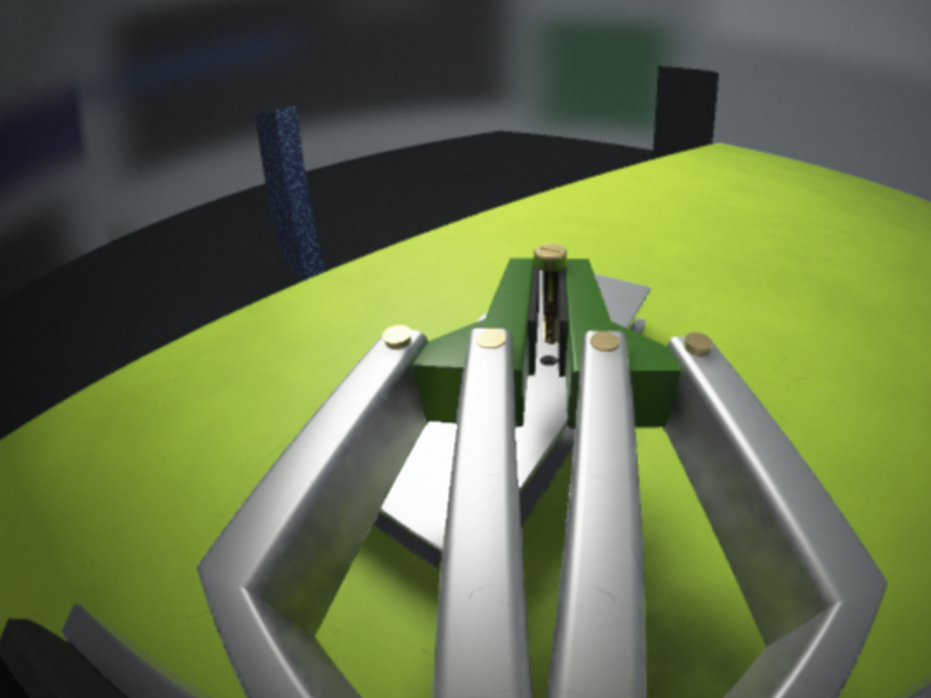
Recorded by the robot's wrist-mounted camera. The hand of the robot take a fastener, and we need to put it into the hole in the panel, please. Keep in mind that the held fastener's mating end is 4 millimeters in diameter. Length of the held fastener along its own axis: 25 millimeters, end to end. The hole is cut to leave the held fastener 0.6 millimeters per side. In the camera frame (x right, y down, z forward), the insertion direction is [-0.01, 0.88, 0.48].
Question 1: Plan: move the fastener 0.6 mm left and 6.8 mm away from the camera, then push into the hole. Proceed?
Yes. It's already straight, so go ahead.
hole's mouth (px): (548, 360)
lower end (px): (551, 340)
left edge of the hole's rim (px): (539, 360)
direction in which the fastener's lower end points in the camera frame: [0.02, 0.86, 0.50]
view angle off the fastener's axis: 52.2°
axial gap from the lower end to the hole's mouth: 12.1 mm
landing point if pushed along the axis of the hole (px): (550, 376)
